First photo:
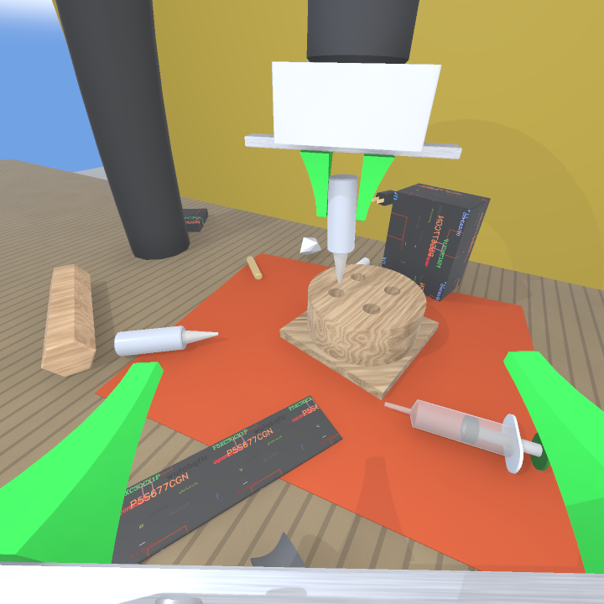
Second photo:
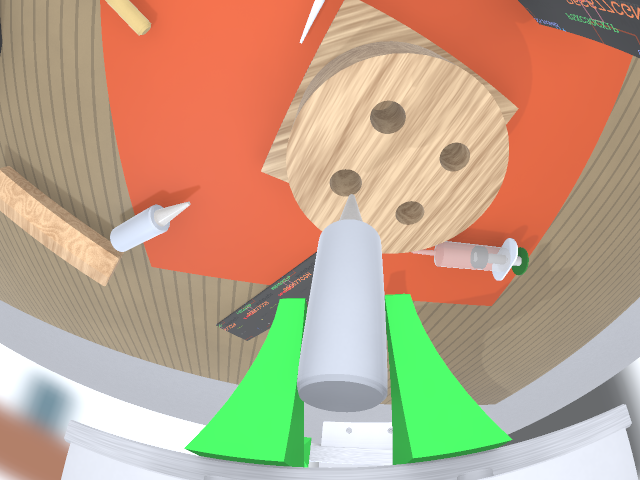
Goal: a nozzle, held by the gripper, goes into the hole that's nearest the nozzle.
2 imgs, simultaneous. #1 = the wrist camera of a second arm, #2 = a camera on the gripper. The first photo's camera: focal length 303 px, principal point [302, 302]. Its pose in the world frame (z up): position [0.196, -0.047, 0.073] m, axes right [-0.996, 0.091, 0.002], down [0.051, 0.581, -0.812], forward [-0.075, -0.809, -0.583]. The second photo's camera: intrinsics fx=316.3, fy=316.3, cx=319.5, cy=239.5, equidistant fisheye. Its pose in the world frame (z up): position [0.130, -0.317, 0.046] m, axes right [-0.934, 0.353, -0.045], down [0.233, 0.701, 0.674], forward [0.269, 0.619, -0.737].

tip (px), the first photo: [339, 282]
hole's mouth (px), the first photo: [336, 292]
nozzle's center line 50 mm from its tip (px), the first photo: [341, 220]
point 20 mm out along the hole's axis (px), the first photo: [337, 271]
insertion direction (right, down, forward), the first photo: [0.00, 0.81, 0.58]
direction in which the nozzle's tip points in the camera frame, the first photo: [0.04, 0.85, 0.53]
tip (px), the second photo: [351, 196]
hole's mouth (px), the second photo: [345, 183]
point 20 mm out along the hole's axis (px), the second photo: [346, 212]
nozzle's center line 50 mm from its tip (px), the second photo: [347, 294]
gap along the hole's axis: 9.9 mm
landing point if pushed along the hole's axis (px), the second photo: [350, 183]
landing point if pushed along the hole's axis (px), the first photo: [338, 293]

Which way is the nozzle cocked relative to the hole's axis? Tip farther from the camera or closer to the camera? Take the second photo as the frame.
farther

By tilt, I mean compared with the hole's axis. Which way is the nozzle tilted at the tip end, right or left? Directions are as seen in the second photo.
Right

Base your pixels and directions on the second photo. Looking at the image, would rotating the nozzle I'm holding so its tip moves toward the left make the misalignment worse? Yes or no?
No

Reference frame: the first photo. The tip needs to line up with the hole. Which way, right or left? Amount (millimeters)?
left, 2.1 mm

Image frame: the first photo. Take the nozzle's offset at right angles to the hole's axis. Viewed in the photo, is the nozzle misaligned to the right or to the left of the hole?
Right
